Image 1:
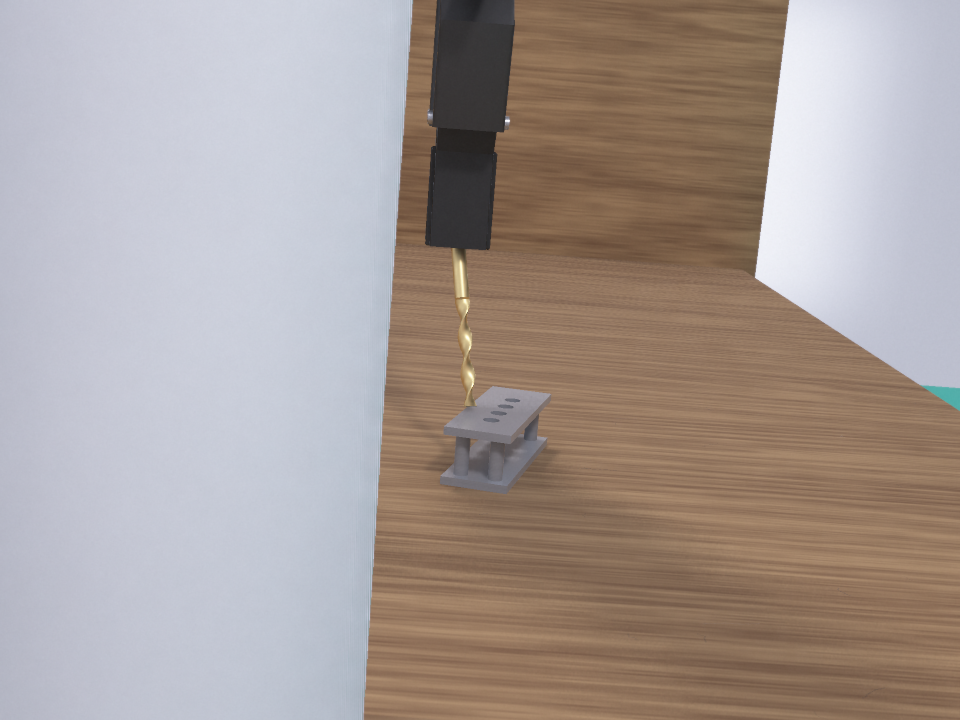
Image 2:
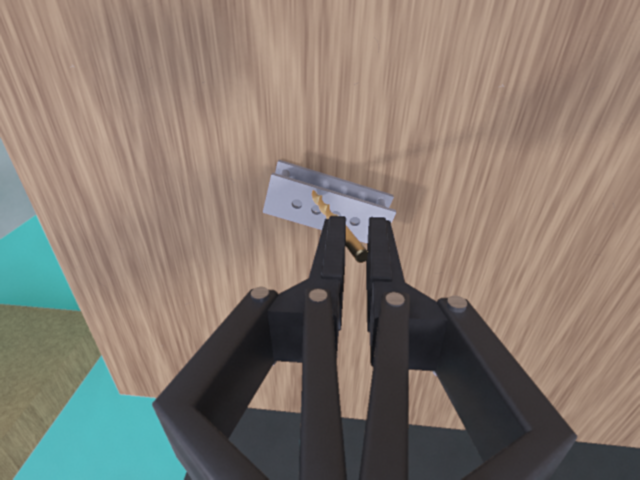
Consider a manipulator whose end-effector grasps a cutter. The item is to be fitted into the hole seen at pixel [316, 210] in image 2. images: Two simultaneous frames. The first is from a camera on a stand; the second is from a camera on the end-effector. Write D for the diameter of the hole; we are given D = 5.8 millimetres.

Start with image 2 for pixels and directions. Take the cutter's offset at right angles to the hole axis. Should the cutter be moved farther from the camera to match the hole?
Yes

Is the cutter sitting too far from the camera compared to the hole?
No

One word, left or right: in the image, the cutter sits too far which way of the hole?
left

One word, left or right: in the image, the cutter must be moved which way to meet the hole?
right

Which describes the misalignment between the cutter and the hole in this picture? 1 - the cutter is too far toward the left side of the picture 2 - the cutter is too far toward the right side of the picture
1

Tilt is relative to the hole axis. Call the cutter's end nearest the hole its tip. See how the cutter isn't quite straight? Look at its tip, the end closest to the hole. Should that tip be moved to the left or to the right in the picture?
Right

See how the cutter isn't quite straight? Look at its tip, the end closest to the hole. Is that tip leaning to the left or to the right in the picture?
Left

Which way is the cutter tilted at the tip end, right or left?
Left

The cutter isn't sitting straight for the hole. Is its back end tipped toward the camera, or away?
Toward

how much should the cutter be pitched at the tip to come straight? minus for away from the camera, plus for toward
+12°

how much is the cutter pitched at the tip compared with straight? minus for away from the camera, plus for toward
-12°
